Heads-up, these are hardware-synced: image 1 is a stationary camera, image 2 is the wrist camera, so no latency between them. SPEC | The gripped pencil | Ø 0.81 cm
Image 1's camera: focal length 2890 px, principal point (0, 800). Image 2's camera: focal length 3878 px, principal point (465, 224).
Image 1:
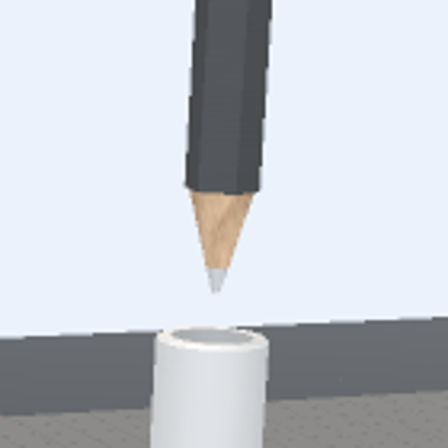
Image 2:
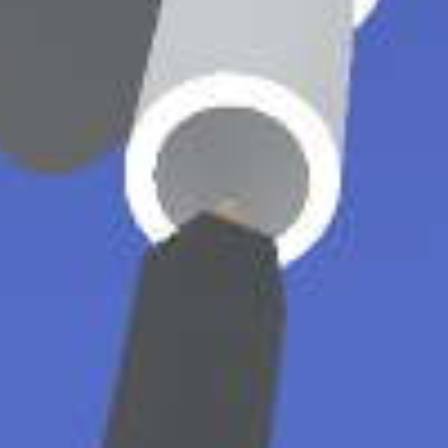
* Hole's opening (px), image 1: (212, 336)
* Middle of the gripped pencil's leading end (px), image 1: (215, 292)
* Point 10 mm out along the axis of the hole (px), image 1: (218, 242)
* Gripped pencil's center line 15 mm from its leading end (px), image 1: (224, 150)
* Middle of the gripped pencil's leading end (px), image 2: (227, 207)
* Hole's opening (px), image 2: (231, 178)
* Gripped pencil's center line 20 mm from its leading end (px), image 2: (204, 348)
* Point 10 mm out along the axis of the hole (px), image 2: (221, 243)
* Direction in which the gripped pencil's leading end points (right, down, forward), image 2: [0.00, -0.36, 0.93]
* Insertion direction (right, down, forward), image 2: [0.00, -0.36, 0.93]
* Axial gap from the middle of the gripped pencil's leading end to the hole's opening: 4.7 mm
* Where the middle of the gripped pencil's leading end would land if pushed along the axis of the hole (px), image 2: (231, 178)
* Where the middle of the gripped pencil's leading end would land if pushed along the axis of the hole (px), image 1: (213, 336)
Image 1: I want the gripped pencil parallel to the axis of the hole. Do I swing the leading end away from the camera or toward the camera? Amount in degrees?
0.0 degrees
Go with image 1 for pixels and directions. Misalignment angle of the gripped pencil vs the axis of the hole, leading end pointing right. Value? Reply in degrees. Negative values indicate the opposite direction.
0.0
